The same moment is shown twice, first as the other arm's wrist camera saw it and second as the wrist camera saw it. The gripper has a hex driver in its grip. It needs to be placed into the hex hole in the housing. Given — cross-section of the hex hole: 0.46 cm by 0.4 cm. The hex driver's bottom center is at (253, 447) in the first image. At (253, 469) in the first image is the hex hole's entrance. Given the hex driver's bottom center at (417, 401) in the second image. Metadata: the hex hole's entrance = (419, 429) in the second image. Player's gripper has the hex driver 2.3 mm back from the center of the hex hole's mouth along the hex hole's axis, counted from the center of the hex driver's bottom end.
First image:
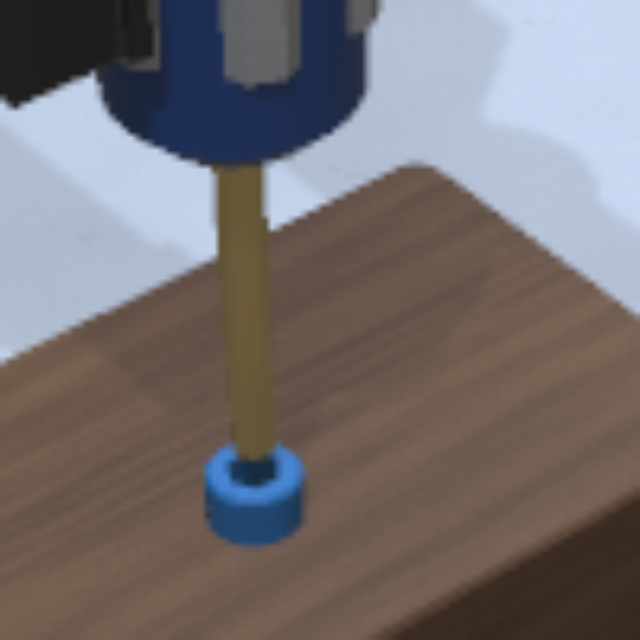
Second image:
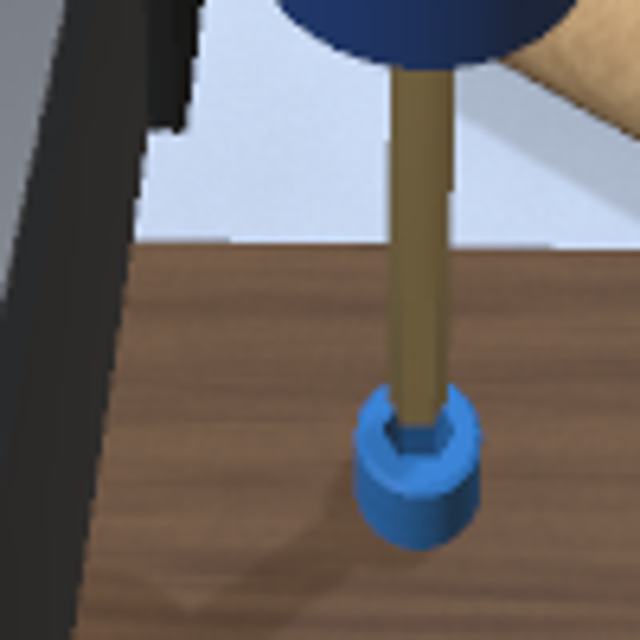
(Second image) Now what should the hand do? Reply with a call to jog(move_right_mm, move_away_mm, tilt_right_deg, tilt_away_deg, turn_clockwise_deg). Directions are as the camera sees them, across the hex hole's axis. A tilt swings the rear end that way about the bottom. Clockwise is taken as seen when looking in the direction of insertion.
jog(0.1, 0.0, 0, 0, 0)

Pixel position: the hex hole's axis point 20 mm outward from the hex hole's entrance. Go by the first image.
(243, 270)

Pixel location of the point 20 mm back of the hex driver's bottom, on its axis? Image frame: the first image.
(242, 246)

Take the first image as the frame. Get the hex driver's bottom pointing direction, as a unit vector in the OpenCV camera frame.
[-0.01, 0.71, 0.70]

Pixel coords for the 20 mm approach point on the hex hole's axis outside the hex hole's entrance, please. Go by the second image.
(422, 175)

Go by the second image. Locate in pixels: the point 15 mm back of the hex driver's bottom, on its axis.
(420, 211)

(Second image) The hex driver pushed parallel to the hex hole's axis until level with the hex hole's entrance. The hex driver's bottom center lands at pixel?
(416, 429)

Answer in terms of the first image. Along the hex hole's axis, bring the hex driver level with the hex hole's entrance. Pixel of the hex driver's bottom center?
(254, 469)
